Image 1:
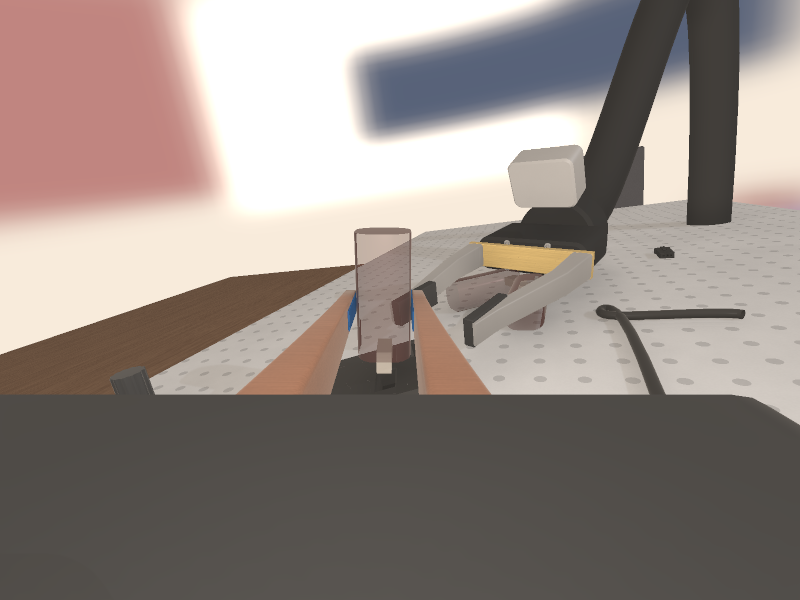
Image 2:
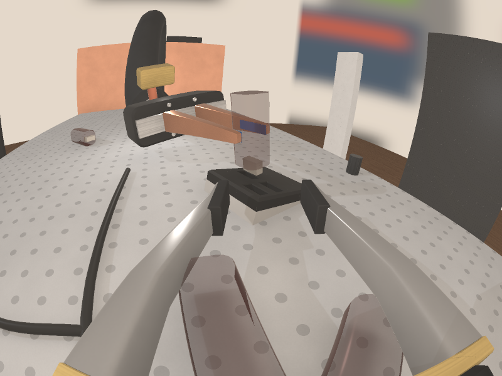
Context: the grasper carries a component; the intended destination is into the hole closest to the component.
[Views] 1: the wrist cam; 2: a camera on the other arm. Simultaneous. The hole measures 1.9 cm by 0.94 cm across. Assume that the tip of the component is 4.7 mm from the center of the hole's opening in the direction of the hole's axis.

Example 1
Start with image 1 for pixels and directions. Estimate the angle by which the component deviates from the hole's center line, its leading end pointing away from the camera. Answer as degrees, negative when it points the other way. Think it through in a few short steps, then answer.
If it were straight, the component would be seen about 67° from end-on
It's seen about 63° from end-on
Its back end leans 67 - 63 = 4° towards the camera, so its leading end points away from the camera
So: 4
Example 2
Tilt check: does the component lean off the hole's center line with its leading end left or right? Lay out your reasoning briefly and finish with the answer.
Leading end at (384, 365)
50 mm back along its center line: (383, 266)
If it were straight, that would be at (352, 270)
The difference has a component of 30.7 px right
At about 2.19 px/mm, that's 30.7 / 2.19 = 14.0 mm
Its back end leans asin(14.0 / 50) = 16° that way, so its leading end points left
So: left
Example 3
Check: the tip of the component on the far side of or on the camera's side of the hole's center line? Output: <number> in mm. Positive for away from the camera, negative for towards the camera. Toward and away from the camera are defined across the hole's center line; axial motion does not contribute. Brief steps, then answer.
Image 1: leading end at (384, 365), hole at (385, 379)
Image 2: leading end at (252, 171), hole at (248, 174)
Let g be the gap along the axis, d the offset away from image 1's camera, and s the offset to the right in image 1
s ≈ 1.7 mm
In image 1 it looks 6.3 mm out along the axis: 0.9 g + 0.43 d = 6.3
In image 2 it looks 3.0 mm across the axis (right is positive): 0.83 d - 0.55 s = 3.0
Solving: g = 4.7 mm, d = 4.7 mm
So: 4.7
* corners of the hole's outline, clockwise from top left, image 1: (377, 372), (395, 367), (394, 386), (375, 391)
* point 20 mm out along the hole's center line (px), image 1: (373, 342)
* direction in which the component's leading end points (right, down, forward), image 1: [0.00, 0.96, 0.29]
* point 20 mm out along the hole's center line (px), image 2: (253, 152)
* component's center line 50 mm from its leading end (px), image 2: (250, 112)
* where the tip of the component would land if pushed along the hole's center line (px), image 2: (251, 176)
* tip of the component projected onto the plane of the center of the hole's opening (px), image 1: (387, 373)
